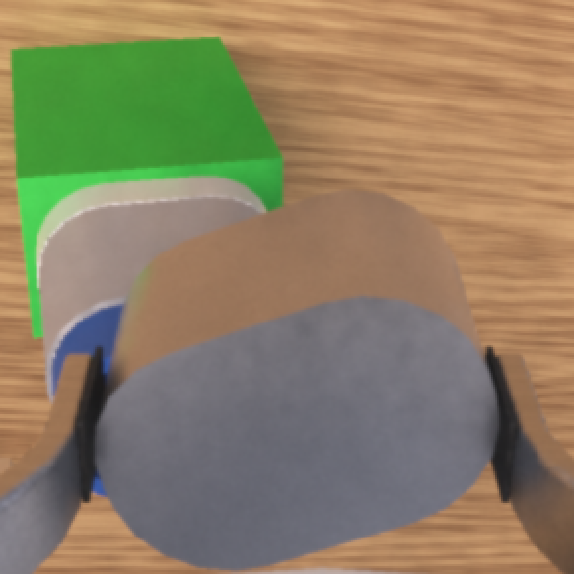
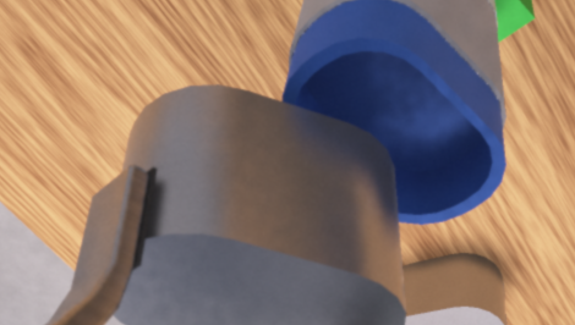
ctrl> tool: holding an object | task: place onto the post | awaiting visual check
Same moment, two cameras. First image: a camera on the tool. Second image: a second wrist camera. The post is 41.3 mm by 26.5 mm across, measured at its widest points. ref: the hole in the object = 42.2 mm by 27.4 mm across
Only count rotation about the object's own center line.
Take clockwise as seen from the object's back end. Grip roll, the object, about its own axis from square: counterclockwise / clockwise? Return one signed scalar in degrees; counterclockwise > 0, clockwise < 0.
+21
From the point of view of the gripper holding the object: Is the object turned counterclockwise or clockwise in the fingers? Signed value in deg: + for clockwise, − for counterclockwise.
-21
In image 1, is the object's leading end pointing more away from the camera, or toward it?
Away
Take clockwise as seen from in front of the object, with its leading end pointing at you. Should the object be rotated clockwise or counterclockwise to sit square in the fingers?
Counterclockwise
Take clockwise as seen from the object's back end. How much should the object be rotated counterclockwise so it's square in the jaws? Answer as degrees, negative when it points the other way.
-21
